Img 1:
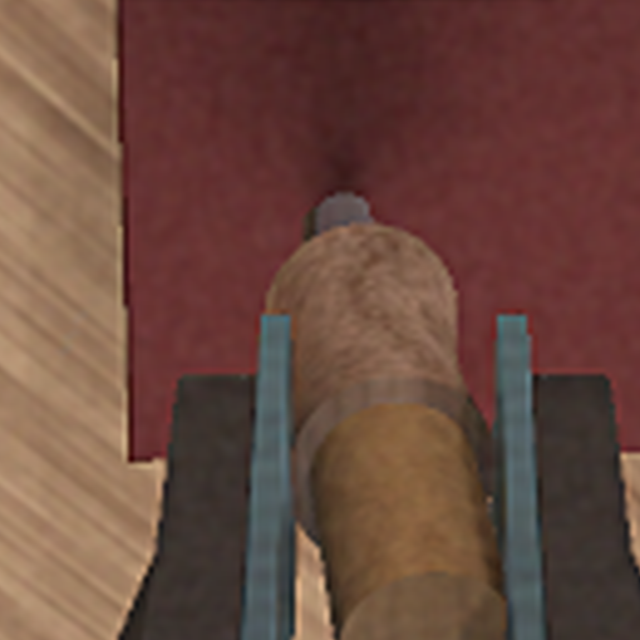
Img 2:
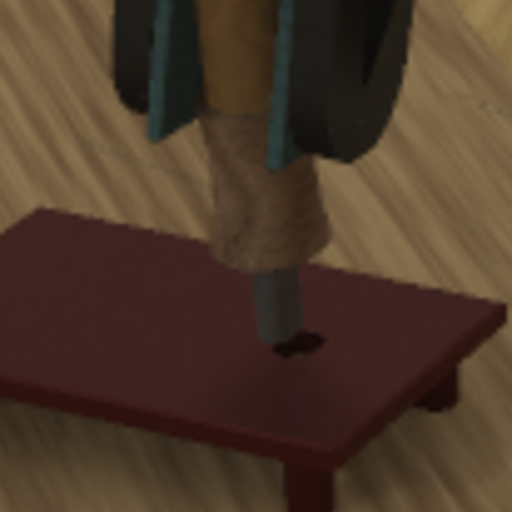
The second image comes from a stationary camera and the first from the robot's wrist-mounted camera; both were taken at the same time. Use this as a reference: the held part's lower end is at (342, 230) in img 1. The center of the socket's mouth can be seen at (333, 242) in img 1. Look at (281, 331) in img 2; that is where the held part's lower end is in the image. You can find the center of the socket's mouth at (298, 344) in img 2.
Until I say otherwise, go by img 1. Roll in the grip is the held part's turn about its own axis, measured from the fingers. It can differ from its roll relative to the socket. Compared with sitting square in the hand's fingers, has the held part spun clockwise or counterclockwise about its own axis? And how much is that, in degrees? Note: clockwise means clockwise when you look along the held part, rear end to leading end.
0.6° counterclockwise
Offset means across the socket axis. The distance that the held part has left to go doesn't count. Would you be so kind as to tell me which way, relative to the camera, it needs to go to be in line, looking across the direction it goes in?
Away from the camera
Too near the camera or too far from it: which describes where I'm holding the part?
Too near the camera.
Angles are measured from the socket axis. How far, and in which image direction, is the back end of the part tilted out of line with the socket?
3.9° to the right
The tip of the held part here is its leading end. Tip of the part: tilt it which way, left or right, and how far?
3.9° to the right
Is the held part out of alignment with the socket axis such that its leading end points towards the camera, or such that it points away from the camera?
Away
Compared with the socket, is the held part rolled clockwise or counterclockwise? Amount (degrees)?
1.8° counterclockwise
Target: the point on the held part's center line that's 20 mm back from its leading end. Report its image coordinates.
(378, 407)
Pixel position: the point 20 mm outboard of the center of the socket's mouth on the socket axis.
(346, 439)
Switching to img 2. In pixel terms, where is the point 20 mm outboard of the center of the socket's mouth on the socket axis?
(297, 163)
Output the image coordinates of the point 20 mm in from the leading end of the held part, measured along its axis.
(261, 153)
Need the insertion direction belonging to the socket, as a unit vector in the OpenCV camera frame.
[0.01, 0.93, 0.37]
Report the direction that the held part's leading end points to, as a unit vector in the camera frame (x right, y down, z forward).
[0.11, 0.91, 0.41]
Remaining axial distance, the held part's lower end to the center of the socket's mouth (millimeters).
3 mm
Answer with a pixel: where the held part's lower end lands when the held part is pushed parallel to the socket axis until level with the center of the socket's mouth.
(281, 354)
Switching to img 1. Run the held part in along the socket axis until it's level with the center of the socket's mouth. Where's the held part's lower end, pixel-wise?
(341, 207)
